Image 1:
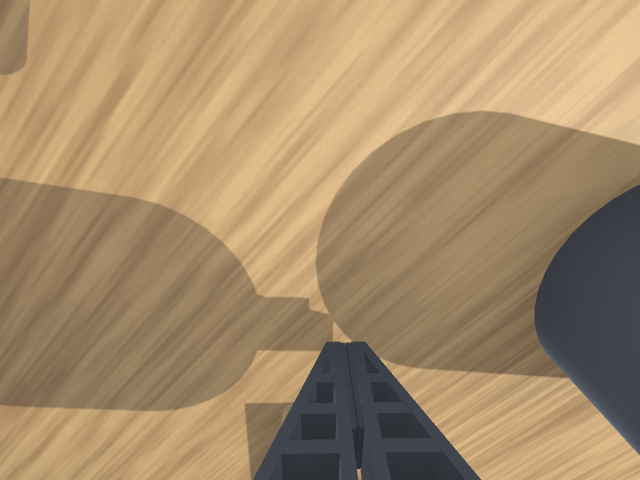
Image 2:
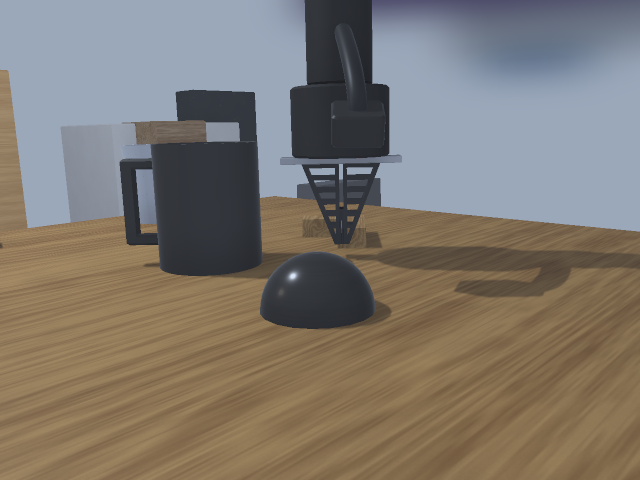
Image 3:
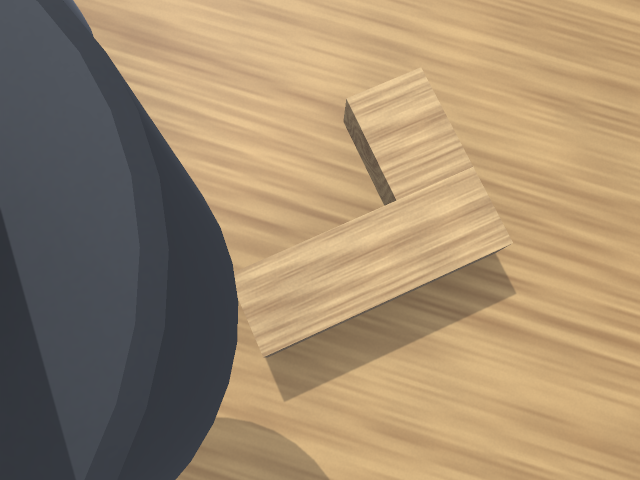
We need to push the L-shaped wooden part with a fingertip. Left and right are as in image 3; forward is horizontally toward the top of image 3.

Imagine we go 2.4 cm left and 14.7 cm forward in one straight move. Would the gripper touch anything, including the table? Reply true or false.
true
